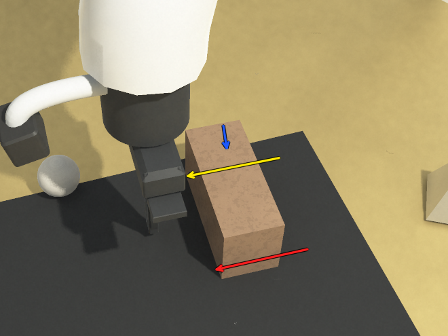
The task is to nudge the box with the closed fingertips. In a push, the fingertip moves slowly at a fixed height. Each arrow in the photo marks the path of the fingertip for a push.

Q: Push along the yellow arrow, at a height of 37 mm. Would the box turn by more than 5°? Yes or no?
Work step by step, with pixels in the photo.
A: The push goes from (279, 157) to (188, 176).
In the photo, it goes mostly left.
The center of mass is at (230, 196). Projected to the push's height, it's at (231, 188).
The push's line passes above the center of mass.
Pushing left, above the center of mass, turns it counterclockwise.
Answer: Yes
